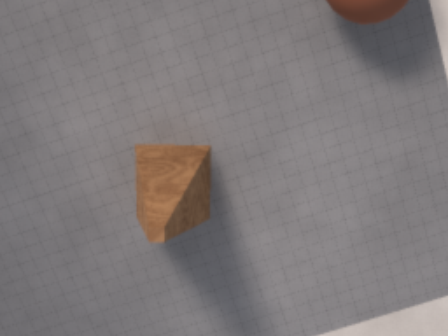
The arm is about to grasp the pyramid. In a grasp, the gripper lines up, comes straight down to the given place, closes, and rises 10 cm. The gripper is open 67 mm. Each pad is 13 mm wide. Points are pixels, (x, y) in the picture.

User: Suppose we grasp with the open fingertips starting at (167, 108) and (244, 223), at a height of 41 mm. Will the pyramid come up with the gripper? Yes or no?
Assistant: No
